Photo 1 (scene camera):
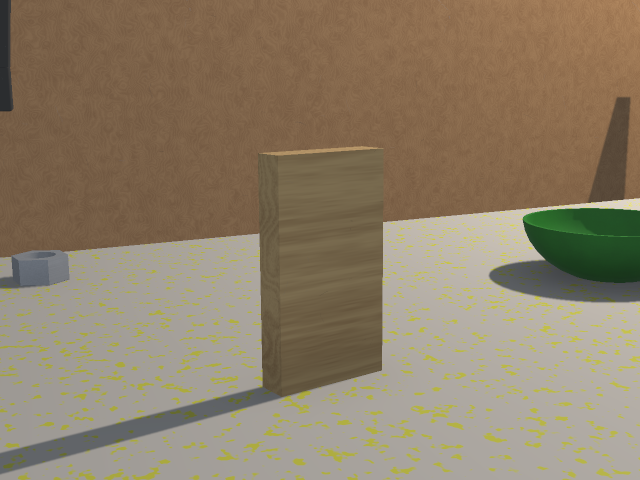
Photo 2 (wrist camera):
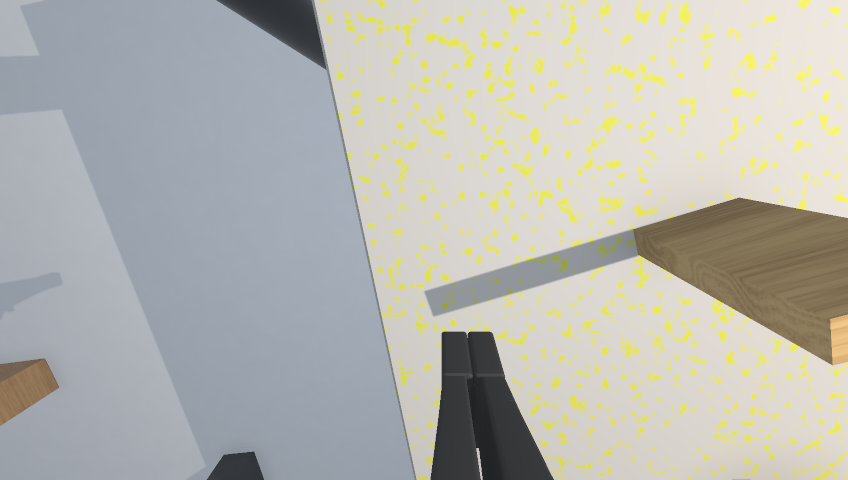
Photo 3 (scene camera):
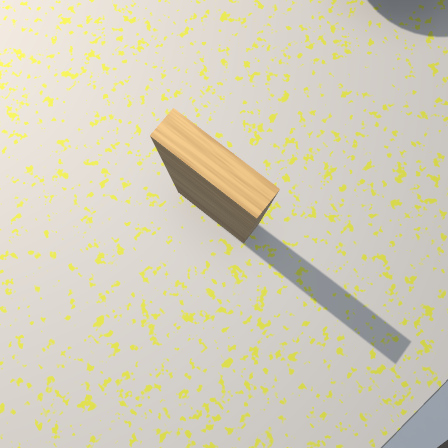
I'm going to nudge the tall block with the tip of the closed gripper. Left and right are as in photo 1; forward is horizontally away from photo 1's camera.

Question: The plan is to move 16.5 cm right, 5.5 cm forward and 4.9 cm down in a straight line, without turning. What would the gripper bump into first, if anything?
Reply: The tall block
